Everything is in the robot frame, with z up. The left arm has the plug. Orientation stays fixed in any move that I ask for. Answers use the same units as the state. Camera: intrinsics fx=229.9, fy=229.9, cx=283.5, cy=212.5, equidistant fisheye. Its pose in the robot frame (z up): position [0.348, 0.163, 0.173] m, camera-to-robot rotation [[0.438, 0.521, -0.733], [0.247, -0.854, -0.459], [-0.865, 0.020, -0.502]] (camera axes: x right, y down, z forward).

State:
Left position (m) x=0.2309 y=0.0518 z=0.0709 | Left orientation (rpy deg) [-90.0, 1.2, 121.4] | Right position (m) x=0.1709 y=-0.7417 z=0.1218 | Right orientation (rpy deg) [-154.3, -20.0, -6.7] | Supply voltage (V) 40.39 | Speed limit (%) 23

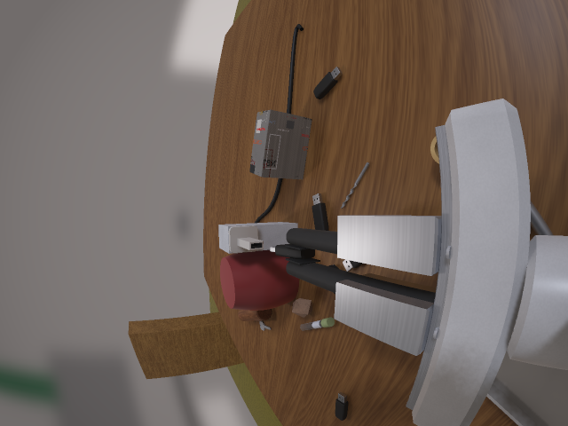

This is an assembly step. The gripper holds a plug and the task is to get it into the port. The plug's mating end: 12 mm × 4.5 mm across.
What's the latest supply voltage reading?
40.39 V
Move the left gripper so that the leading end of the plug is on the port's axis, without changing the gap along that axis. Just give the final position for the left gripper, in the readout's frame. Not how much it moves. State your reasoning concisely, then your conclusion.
Now at x=0.2309 y=0.0518 z=0.0709
Move by x=0.0002 y=-0.0003 z=0.0067
x: 0.2309 + 0.0002 = 0.2311
y: 0.0518 - 0.0003 = 0.0515
z: 0.0709 + 0.0067 = 0.0776
Answer: x=0.2311 y=0.0515 z=0.0776
